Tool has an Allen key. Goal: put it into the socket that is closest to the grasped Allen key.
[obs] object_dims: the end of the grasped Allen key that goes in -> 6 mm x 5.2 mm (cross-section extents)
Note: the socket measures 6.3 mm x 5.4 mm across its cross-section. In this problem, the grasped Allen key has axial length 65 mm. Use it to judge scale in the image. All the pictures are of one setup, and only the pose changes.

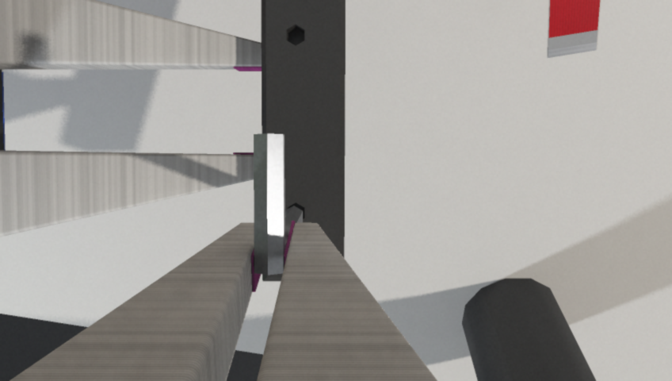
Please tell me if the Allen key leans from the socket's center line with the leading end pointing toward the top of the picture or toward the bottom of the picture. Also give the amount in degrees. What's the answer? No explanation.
0.0°
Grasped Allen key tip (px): (293, 215)
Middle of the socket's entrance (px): (295, 212)
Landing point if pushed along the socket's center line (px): (295, 212)

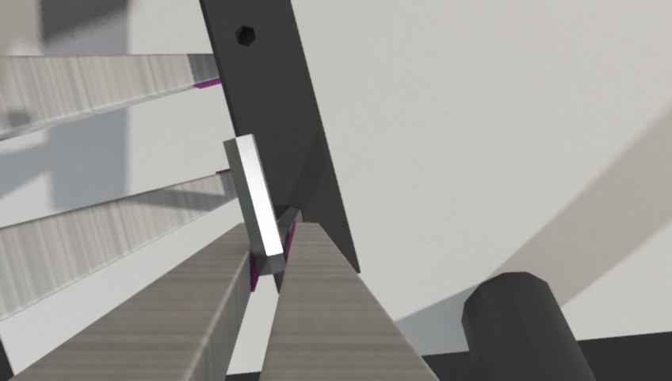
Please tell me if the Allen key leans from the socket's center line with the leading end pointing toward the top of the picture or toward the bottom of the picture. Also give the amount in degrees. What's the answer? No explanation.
Down, 0.1°
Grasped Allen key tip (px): (293, 216)
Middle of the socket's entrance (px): (293, 216)
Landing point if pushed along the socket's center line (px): (293, 216)

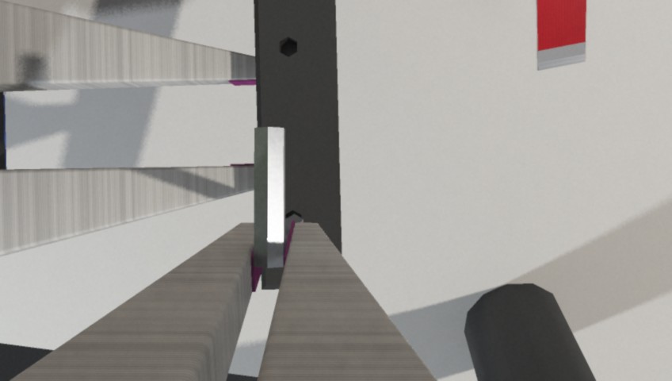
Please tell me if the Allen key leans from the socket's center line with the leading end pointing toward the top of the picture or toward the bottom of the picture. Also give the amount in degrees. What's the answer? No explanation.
Down, 0.1°
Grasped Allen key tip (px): (294, 224)
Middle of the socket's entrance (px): (292, 220)
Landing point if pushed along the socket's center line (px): (296, 221)
